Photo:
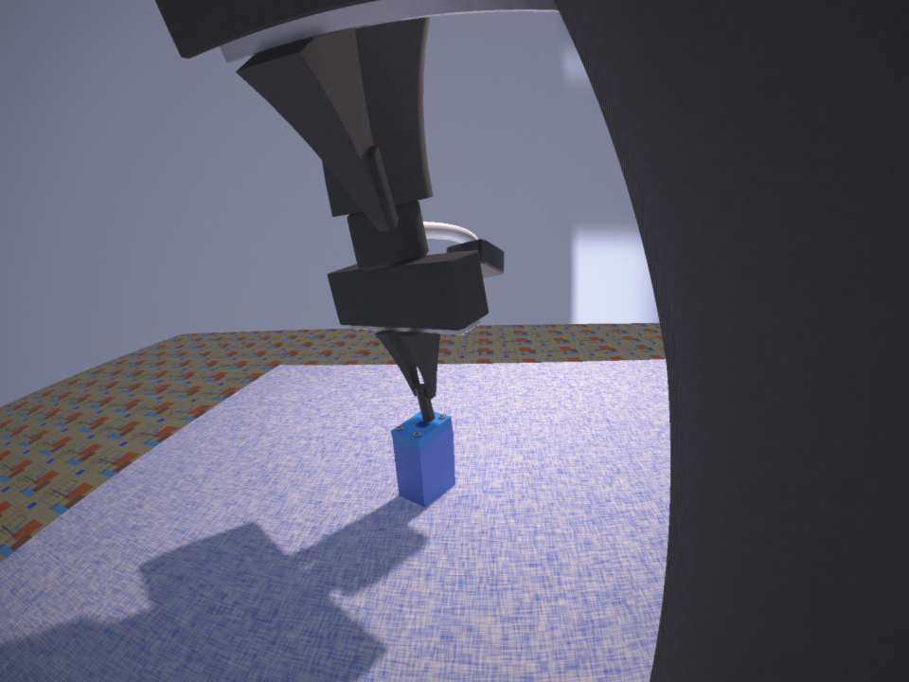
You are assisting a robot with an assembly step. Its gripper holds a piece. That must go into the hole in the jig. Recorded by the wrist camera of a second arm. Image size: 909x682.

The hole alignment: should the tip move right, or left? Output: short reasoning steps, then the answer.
Tip at (429, 419), hole at (422, 424)
Gap along the axis ≈ 3.4 mm
Pushed straight in, it lands at (429, 422)
Its miss has a component of 7.2 px right
Scale that way ≈ 1.18 px/mm
Offset = 7.2 / 1.18 = 6.1 mm
=> Left
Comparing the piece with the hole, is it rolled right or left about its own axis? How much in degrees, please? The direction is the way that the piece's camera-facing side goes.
Can't tell exactly from this view: somewhere between 7° left and 30° right. I'd look again from closer, or from another side.
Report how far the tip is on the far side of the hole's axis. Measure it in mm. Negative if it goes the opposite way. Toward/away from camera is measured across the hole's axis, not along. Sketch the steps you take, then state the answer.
Tip at (429, 419), hole at (422, 424)
Gap along the axis ≈ 3.4 mm
Pushed straight in, it lands at (429, 422)
Its miss has a component of 0.5 px to the far side
Scale that way ≈ 0.58 px/mm
Offset = 0.5 / 0.58 = 0.9 mm
=> 0.9
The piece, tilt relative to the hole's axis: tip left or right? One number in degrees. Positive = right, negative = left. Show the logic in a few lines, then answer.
Tip at (429, 419)
30 mm back along its center line: (421, 388)
If it were straight, that would be at (424, 387)
The difference has a component of 2.9 px left
At about 1.22 px/mm, that's 2.9 / 1.22 = 2.4 mm
Its rear end leans asin(2.4 / 30) = 5° that way, so its tip points right
=> 5
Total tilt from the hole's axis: 5°
